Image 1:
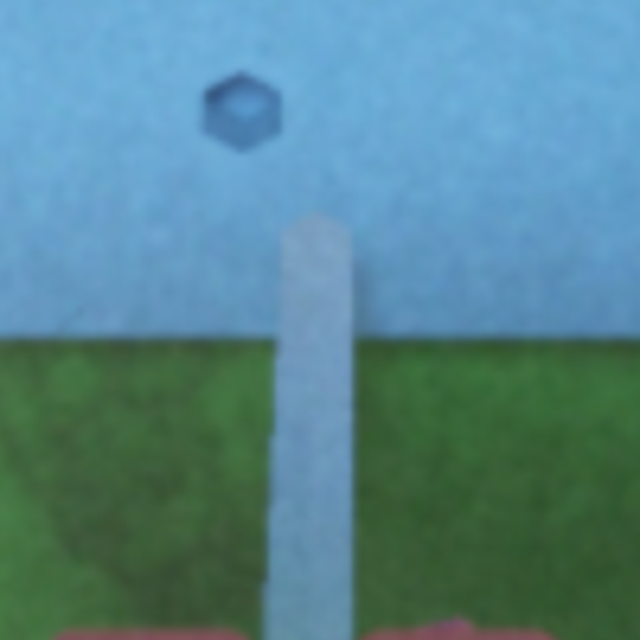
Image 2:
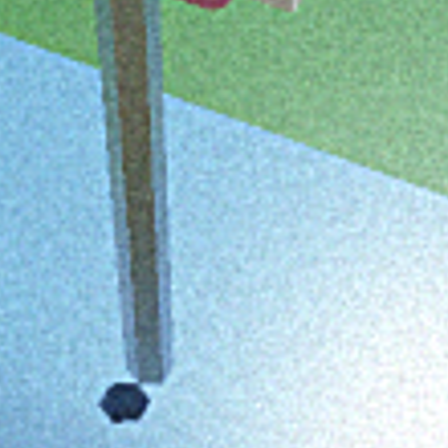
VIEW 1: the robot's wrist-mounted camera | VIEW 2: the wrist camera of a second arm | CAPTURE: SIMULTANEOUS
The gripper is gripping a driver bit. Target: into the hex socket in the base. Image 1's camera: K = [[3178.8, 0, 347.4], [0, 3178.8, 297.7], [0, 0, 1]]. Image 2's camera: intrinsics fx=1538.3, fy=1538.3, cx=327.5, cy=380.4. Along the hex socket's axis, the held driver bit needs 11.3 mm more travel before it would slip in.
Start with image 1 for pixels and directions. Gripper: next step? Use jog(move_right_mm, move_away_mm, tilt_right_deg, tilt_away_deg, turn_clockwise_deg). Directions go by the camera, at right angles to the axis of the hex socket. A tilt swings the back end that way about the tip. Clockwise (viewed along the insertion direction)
jog(-4.1, -2.0, 0, 0, 0)
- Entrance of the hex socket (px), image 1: (241, 112)
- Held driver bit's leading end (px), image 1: (317, 245)
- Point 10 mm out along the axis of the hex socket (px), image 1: (235, 193)
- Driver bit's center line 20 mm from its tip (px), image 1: (313, 444)
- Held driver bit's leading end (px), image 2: (149, 369)
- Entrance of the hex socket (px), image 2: (124, 402)
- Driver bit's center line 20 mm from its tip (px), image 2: (140, 215)
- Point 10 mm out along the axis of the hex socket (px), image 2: (119, 339)
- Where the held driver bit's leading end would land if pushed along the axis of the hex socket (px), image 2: (154, 438)
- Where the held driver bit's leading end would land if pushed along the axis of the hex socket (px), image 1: (318, 152)
